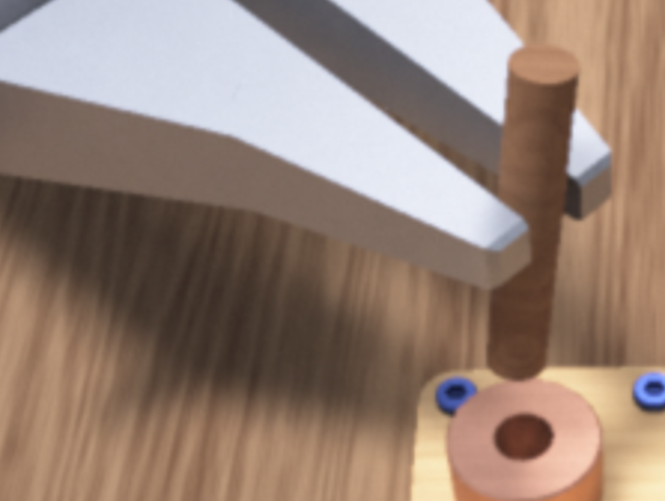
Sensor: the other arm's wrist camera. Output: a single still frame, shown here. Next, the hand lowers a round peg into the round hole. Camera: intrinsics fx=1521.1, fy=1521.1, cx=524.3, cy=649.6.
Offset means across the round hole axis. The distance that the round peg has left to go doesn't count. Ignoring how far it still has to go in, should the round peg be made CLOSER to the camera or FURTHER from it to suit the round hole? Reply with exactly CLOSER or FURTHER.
CLOSER
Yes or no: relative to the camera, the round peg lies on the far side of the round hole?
Yes
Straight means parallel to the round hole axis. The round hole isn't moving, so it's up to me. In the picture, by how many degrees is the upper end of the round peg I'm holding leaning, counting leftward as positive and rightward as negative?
-8°
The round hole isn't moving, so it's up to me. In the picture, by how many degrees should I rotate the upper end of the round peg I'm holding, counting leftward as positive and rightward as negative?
8°
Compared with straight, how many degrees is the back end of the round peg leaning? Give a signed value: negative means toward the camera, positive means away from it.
+8°
